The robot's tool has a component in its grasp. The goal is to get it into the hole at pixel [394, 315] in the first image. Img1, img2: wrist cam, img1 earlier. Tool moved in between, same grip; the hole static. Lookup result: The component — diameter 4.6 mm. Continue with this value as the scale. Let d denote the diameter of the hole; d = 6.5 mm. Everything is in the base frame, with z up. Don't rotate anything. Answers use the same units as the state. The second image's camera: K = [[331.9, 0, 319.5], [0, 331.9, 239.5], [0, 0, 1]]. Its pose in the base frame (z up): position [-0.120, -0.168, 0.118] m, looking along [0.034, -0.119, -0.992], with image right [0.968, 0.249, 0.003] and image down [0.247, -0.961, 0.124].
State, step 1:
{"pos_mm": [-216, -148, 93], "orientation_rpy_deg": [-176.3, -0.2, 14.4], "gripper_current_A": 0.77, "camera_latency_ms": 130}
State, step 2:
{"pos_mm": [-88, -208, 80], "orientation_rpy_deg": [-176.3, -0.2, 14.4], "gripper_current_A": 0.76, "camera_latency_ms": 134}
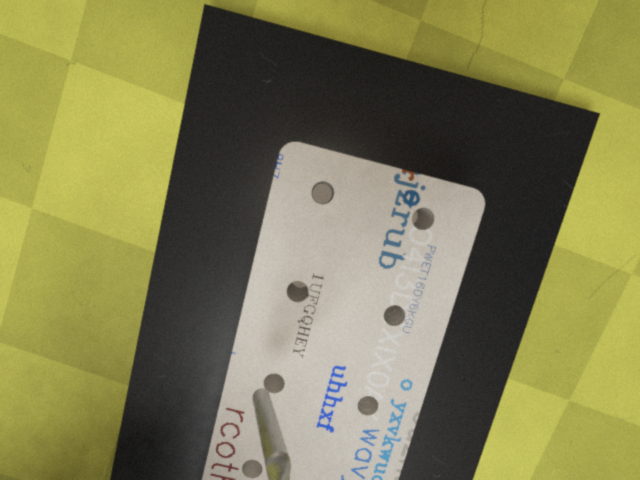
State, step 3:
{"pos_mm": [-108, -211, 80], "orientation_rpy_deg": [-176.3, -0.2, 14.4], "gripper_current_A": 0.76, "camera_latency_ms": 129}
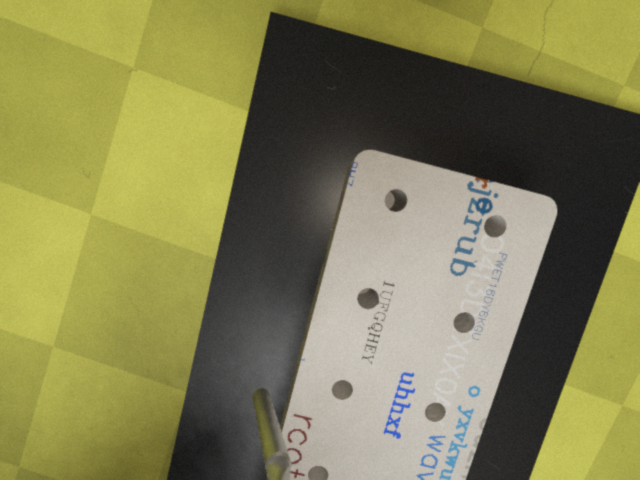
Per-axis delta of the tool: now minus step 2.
[-20, -3, 0]
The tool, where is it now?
[-108, -211, 80]
